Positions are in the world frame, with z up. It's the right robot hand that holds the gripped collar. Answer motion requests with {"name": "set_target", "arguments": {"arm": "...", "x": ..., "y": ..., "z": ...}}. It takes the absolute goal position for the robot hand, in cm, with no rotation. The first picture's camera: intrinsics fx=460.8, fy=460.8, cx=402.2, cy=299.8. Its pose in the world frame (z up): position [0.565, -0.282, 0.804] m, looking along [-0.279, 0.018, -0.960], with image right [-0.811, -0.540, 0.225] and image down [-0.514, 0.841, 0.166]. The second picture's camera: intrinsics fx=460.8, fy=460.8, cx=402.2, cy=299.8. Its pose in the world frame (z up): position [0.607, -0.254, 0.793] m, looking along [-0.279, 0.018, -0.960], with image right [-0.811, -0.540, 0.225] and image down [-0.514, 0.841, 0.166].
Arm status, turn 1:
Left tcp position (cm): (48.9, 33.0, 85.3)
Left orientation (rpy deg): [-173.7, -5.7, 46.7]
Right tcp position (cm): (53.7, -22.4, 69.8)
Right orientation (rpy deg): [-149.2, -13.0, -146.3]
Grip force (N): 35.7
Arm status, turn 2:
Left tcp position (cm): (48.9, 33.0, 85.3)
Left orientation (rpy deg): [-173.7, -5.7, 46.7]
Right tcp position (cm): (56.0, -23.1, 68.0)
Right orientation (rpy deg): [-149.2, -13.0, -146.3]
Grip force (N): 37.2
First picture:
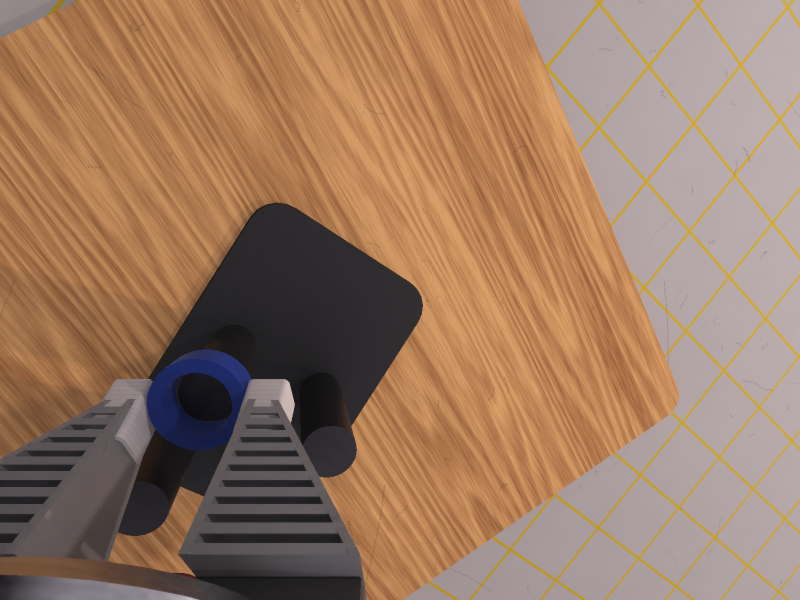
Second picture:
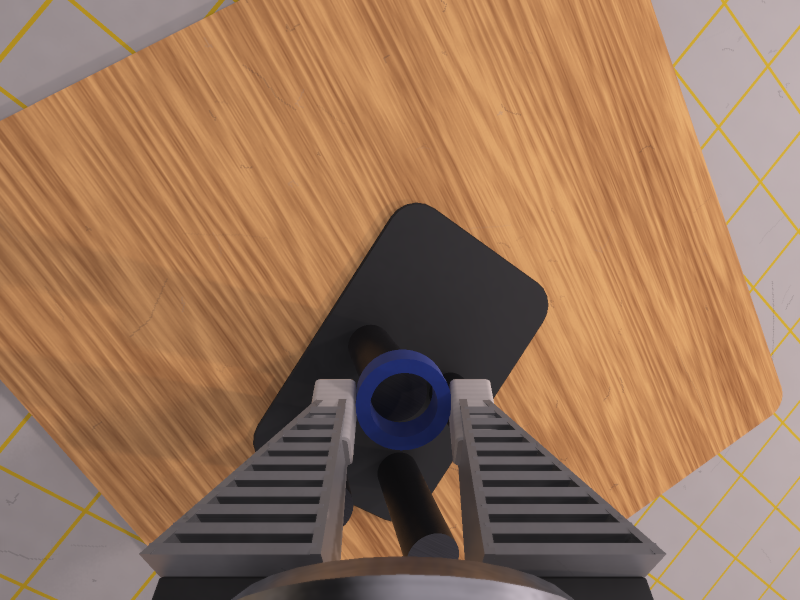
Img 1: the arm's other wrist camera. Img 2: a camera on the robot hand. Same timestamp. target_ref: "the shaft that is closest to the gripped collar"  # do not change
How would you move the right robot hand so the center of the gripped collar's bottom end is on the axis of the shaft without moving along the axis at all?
{"name": "set_target", "arguments": {"arm": "right", "x": 55.9, "y": -23.0, "z": 68.0}}
